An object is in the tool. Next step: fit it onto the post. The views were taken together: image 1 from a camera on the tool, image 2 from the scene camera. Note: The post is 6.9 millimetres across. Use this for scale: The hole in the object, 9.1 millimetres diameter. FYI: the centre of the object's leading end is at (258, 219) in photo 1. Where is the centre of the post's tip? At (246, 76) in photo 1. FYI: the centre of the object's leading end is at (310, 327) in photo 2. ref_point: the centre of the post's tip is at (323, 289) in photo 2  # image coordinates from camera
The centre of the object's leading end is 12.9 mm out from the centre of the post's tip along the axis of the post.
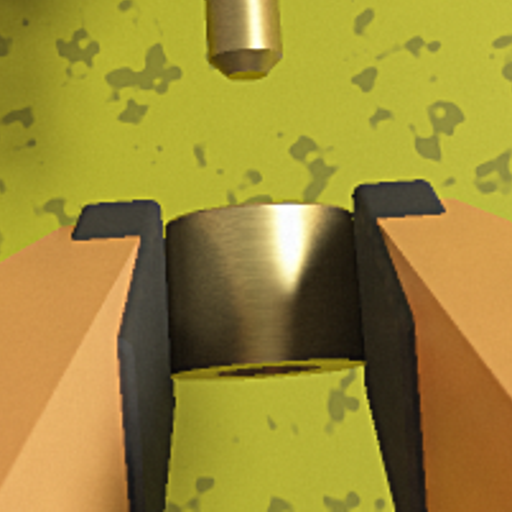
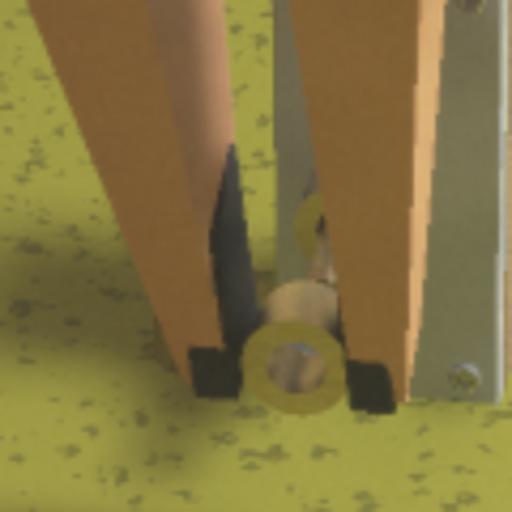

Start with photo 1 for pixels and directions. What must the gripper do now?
It's lined up and straight, so push it straight on.
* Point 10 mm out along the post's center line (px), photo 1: (254, 186)
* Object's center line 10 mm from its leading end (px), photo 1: (265, 336)
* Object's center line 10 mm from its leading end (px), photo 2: (299, 359)
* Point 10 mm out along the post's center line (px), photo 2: (313, 319)
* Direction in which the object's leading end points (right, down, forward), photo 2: [0.28, -0.40, 0.87]
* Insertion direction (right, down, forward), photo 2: [0.28, -0.40, 0.87]
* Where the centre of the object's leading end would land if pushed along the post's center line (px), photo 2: (324, 288)
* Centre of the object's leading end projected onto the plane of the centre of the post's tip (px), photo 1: (248, 75)
